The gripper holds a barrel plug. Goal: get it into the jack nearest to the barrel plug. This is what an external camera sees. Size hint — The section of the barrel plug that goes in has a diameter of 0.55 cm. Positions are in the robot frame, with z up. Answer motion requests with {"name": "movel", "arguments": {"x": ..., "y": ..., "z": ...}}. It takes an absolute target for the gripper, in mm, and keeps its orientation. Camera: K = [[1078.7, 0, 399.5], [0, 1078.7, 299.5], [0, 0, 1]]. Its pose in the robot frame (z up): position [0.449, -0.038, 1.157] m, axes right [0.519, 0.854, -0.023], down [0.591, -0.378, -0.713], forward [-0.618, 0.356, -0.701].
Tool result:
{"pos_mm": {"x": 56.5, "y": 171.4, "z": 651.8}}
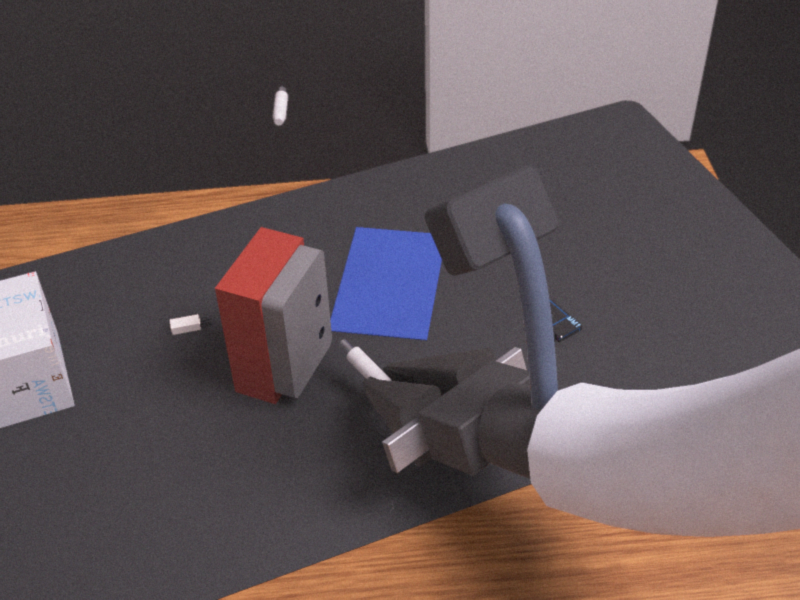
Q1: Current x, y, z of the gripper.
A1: {"x": 56.5, "y": 171.4, "z": 651.8}
